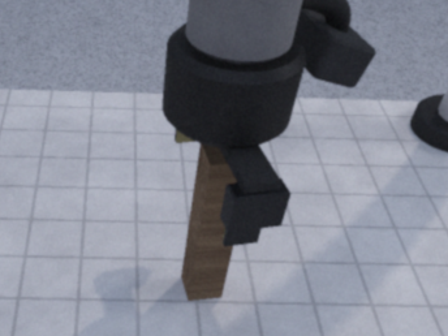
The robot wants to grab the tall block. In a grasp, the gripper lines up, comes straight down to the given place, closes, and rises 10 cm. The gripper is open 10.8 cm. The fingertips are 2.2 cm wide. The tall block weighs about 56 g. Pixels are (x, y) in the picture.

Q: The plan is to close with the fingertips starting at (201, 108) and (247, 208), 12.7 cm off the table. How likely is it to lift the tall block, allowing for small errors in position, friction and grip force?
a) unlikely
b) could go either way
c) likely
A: b
